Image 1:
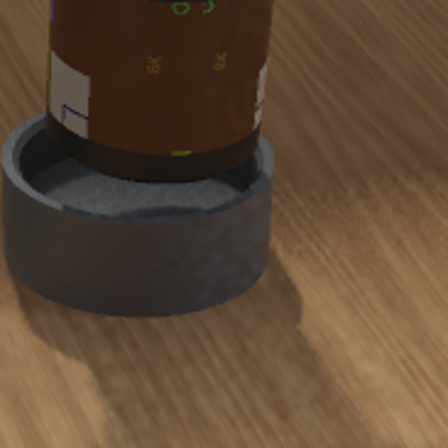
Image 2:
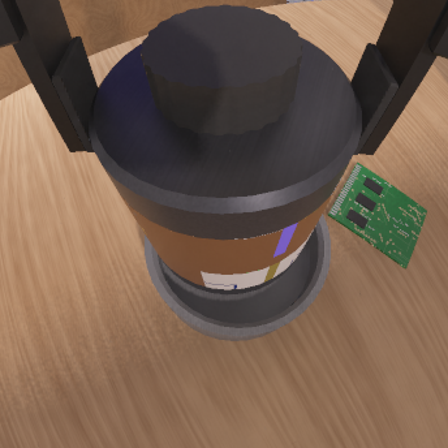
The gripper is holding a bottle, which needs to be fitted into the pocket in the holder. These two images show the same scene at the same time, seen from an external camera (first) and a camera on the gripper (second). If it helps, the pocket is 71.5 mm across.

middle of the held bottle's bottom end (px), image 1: (152, 135)
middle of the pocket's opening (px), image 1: (138, 156)
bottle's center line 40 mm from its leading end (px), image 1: (161, 7)
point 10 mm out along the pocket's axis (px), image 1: (138, 125)
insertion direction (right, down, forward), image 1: [-0.03, 0.77, 0.64]
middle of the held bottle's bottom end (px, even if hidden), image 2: (228, 218)
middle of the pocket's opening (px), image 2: (239, 238)
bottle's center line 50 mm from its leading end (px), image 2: (226, 138)
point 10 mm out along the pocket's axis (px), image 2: (240, 229)
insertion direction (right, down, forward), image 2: [0.03, 0.35, 0.93]
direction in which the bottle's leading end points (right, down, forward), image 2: [0.07, 0.35, 0.93]
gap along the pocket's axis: 0.0096 m
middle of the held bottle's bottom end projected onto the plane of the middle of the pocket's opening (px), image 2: (227, 228)
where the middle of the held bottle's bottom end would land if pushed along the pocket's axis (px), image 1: (151, 165)
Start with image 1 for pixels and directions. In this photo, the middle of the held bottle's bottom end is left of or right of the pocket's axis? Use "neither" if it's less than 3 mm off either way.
right
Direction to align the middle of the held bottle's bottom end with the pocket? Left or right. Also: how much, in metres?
left, 0.0040 m
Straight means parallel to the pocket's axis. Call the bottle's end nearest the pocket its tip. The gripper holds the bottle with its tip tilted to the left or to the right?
The tip is tilted to the left.
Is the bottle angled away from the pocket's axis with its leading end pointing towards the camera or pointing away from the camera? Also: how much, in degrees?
0°
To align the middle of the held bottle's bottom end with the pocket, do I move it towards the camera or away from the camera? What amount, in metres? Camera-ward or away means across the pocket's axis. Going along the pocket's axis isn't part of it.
away, 0.0055 m
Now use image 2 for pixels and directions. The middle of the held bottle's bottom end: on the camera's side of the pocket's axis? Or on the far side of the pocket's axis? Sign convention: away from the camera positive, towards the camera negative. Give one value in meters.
0.0041
